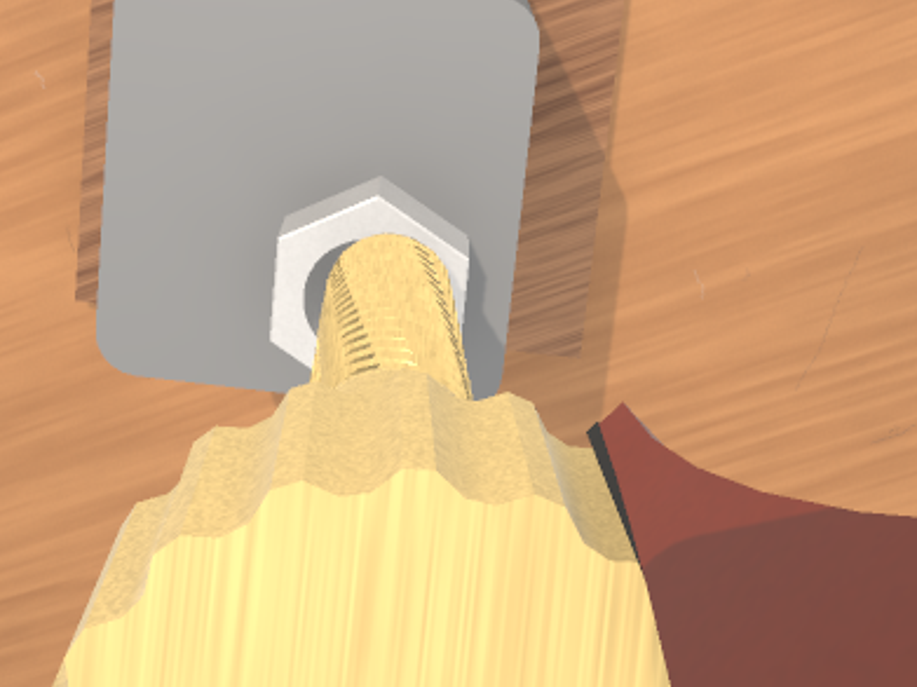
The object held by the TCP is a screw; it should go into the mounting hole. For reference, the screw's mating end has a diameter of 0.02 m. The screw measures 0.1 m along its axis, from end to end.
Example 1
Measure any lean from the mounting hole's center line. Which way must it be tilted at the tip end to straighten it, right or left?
right
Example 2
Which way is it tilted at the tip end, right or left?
left
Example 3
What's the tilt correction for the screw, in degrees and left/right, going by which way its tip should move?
2° right
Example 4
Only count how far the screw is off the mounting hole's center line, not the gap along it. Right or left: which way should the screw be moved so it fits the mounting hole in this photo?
left
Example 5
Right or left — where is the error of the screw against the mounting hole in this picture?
Right
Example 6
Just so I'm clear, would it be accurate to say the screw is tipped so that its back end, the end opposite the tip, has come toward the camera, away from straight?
Yes
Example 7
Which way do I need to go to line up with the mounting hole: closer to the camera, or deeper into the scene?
Deeper into the scene.
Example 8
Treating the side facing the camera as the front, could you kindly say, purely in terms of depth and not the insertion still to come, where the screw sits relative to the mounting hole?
In front of it
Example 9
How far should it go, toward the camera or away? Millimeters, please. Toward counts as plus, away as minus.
-3.9 mm
